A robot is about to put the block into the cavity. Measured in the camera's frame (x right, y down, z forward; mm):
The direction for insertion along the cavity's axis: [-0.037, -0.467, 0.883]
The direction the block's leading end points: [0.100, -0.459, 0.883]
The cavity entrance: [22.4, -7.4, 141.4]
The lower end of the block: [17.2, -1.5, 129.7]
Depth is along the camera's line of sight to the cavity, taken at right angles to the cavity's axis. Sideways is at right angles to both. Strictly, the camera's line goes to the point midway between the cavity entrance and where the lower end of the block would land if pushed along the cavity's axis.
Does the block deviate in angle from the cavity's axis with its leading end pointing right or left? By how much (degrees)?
Right, 7.1°
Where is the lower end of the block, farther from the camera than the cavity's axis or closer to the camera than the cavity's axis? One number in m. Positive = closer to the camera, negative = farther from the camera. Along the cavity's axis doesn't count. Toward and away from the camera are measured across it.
0.002
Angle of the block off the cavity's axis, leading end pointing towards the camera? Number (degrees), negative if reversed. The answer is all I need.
-3.4
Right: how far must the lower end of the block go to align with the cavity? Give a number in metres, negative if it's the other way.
0.005
